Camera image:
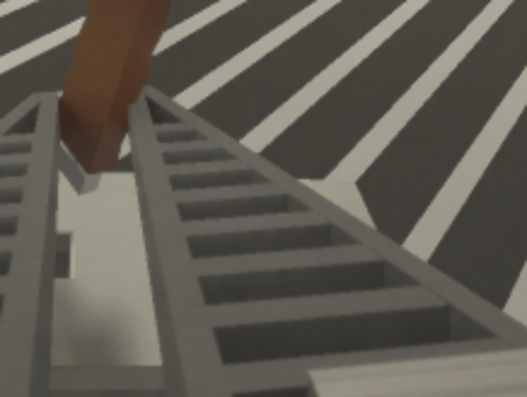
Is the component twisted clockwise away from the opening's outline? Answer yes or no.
No

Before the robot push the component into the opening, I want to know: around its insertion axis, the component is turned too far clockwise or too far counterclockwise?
Too far counterclockwise

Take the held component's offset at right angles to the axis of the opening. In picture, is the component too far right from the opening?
Yes

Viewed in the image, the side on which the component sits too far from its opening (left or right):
Right

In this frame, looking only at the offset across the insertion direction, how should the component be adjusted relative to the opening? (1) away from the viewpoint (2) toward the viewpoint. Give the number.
2

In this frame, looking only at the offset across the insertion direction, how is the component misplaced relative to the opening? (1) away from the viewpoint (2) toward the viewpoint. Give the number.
1

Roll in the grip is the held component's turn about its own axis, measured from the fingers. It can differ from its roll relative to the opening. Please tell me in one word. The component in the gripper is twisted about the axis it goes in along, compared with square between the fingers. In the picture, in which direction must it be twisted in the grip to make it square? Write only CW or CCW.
CW

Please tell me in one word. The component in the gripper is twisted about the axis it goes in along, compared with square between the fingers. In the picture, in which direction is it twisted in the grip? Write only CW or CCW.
CCW

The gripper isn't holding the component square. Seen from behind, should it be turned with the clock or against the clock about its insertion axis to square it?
It should be turned with the clock.

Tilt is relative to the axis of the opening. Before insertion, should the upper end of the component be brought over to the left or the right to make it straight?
left

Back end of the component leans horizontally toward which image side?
Right

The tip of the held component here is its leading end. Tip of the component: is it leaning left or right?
Left.
